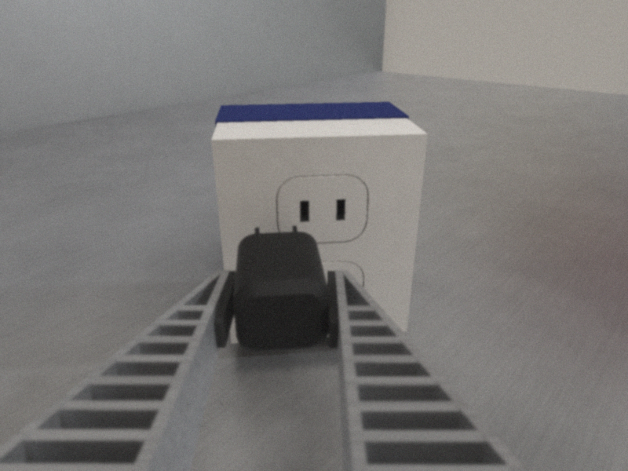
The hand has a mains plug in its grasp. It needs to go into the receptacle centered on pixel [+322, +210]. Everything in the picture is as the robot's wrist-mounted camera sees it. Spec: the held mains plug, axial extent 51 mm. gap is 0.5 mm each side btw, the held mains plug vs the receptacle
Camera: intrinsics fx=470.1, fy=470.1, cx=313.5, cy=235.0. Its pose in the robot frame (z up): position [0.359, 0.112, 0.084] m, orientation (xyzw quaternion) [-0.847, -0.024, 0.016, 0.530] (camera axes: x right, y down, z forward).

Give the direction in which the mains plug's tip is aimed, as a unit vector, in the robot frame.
[-0.16, 0.99, 0.00]
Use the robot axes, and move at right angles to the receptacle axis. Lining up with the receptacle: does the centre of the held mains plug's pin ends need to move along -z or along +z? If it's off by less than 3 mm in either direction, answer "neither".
+z
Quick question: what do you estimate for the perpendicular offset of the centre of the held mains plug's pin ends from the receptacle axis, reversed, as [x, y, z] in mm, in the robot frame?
[16.3, 2.7, 6.9]
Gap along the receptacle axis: 3 mm
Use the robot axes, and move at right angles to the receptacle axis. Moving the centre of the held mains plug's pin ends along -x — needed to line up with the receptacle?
No
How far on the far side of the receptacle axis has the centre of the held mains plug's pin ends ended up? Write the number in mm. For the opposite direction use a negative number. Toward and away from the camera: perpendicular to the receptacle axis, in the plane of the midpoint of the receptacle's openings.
4
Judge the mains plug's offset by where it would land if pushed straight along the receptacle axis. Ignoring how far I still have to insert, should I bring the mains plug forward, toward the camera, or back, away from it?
I should bring it forward.
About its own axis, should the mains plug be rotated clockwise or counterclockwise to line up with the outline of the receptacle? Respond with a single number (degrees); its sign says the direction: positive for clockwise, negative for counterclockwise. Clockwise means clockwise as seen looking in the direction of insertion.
0
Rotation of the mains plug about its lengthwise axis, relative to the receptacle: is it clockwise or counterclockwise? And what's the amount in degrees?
0°
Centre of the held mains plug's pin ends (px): (276, 234)
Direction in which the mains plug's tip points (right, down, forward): [-0.11, -0.44, 0.89]
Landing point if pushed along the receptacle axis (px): (275, 230)
